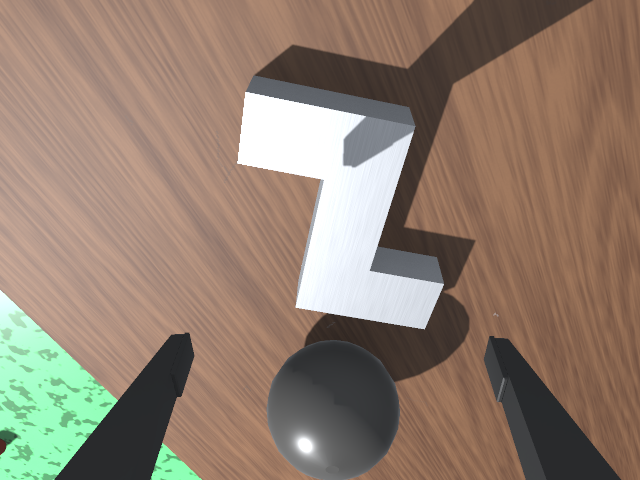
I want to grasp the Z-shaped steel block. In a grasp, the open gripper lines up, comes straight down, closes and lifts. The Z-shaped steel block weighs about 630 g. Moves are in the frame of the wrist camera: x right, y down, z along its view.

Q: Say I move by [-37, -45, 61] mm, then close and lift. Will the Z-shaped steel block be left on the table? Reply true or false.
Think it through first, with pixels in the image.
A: Open fingertips: [142, 206] and [349, 206]
Their height above the table: 6 mm
Way in: a finger hits the Z-shaped steel block at [352, 232].
Answer: true

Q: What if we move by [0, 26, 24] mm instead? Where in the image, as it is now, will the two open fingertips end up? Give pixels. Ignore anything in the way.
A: [209, 404] and [462, 409]

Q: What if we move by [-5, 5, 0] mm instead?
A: [175, 360] and [469, 364]

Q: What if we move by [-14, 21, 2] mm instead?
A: [148, 412] and [437, 417]

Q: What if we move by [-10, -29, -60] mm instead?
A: [50, 253] and [539, 256]
